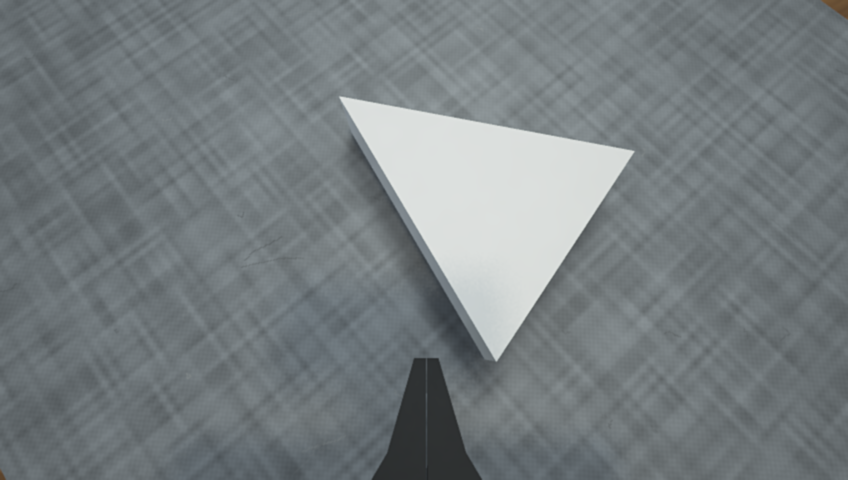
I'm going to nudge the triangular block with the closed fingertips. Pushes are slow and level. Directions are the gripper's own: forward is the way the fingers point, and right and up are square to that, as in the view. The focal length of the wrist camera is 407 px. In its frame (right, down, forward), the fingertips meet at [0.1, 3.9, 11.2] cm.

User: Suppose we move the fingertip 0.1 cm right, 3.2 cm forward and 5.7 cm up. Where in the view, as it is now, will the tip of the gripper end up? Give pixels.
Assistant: [429, 162]

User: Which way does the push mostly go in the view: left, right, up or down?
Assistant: up

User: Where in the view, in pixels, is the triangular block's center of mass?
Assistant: [482, 207]

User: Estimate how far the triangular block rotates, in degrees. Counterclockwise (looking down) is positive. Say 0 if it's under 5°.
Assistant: -21
